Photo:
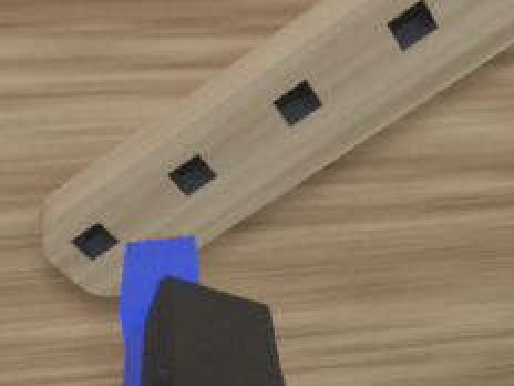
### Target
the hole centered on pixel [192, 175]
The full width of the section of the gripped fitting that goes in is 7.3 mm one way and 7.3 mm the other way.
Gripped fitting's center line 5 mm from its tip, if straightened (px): (170, 272)
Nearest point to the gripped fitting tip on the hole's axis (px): (221, 261)
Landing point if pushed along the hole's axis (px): (139, 166)
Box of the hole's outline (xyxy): [166, 153, 218, 197]
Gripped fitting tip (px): (164, 253)
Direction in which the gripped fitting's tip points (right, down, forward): [0.00, -0.52, 0.85]

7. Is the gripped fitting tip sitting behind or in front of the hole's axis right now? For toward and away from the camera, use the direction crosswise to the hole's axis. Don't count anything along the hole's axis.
In front

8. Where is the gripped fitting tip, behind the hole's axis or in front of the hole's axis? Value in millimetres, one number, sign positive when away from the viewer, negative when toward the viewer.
-6.2

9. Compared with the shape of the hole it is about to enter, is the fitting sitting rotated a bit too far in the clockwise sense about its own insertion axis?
Yes

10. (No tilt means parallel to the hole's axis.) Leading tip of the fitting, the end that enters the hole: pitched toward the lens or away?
Away

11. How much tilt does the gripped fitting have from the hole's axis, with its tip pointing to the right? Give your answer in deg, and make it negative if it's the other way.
6

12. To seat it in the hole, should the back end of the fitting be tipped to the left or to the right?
right

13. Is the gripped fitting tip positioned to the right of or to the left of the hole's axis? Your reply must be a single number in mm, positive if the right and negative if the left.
-9.3
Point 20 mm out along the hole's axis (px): (215, 242)
